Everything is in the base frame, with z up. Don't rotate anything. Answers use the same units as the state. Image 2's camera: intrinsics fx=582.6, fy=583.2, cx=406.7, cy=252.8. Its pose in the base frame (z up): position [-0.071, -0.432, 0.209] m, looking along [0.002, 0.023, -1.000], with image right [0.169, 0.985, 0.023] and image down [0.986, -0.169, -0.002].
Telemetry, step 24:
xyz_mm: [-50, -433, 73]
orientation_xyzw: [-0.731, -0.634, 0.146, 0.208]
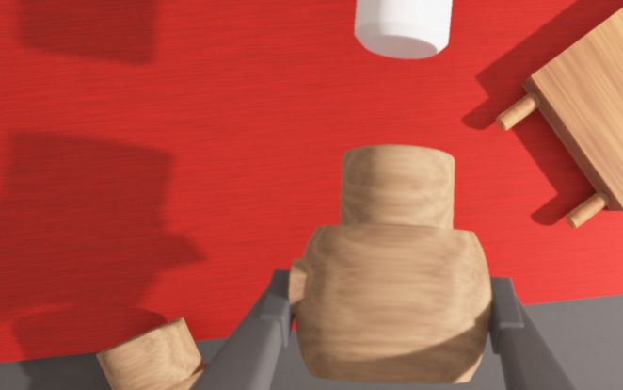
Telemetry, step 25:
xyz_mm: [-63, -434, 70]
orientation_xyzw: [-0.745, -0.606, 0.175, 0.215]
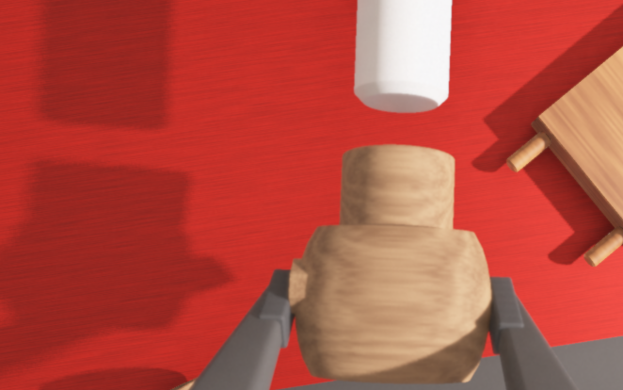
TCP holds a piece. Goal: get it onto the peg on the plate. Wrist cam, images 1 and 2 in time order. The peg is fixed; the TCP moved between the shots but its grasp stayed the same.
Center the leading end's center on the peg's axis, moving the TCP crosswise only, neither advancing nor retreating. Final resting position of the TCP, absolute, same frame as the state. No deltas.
[-63, -434, 72]
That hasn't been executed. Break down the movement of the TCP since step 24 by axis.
[-13, -1, -3]
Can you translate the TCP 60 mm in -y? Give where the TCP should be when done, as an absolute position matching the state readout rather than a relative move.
[-63, -494, 70]
